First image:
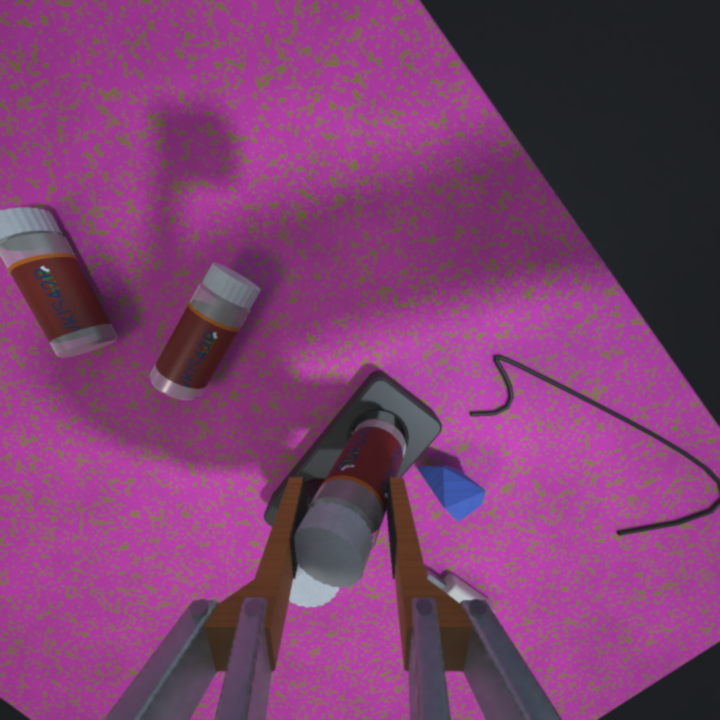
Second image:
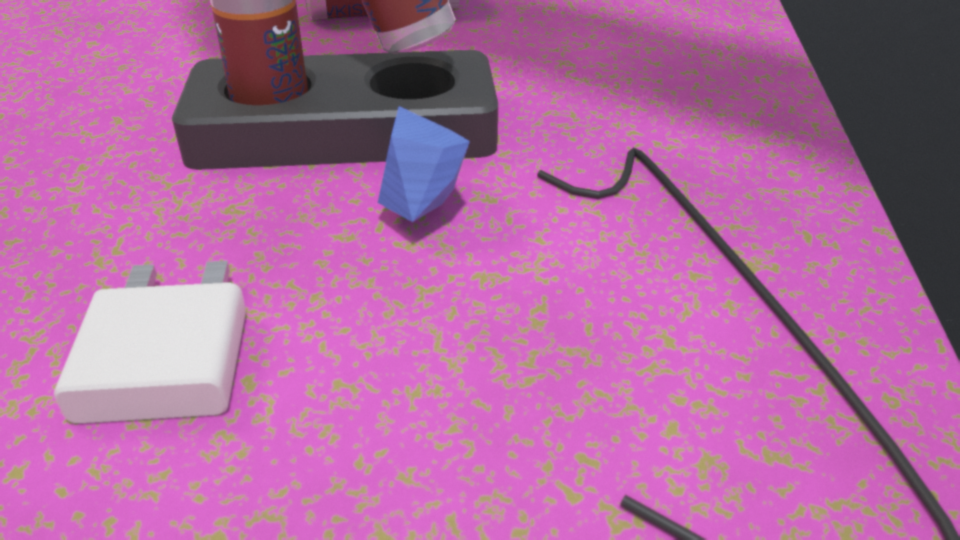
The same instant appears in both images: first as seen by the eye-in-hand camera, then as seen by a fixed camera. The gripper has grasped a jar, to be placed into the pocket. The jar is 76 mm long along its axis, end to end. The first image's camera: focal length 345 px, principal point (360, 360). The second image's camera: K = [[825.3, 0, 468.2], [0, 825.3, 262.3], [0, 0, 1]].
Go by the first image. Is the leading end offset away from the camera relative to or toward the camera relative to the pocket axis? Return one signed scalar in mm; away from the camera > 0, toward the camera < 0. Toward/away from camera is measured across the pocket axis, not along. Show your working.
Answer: The first image: leading end at (379, 441), pocket at (377, 438)
The second image: leading end at (420, 38), pocket at (412, 76)
Let g be the gap along the axis, d the offset away from the first image's camera, and s the offset to the right in the first image
s ≈ 1.0 mm
In the first image it looks 1.6 mm out along the axis: 0.4 g + 0.91 d - 0.01 s = 1.6
In the second image it looks 14.4 mm out along the axis: 0.9 g - 0.33 d - 0.29 s = 14.4
Solving: g = 14.6 mm, d = -4.7 mm
Answer: -4.7

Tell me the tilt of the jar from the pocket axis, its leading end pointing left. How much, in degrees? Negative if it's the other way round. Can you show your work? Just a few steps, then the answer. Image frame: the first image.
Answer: Leading end at (379, 441)
50 mm back along its center line: (350, 505)
If it were straight, that would be at (388, 491)
The difference has a component of 40.8 px left
At about 2.36 px/mm, that's 40.8 / 2.36 = 17.3 mm
Its back end leans asin(17.3 / 50) = 20° that way, so its leading end points right
Answer: -20

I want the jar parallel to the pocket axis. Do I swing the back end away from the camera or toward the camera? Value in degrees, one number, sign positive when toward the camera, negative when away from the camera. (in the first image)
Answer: 7

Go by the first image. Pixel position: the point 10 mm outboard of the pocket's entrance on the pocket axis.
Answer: (378, 445)

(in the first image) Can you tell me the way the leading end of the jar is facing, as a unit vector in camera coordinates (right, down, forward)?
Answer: [0.31, -0.35, 0.89]

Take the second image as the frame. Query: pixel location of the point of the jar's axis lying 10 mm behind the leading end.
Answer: (410, 13)

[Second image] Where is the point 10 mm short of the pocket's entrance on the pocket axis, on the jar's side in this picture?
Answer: (411, 52)

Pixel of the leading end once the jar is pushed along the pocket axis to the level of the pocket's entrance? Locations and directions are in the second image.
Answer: (421, 73)

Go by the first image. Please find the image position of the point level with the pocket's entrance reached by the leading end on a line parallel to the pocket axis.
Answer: (378, 430)

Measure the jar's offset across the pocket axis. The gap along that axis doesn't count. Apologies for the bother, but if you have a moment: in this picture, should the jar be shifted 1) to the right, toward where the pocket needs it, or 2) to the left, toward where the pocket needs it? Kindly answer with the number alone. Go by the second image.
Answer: 2

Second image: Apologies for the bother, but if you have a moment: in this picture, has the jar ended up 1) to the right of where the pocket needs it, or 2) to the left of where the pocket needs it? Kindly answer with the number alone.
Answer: 1

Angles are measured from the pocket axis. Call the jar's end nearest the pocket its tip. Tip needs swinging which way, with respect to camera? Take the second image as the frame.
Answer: Away from the camera.
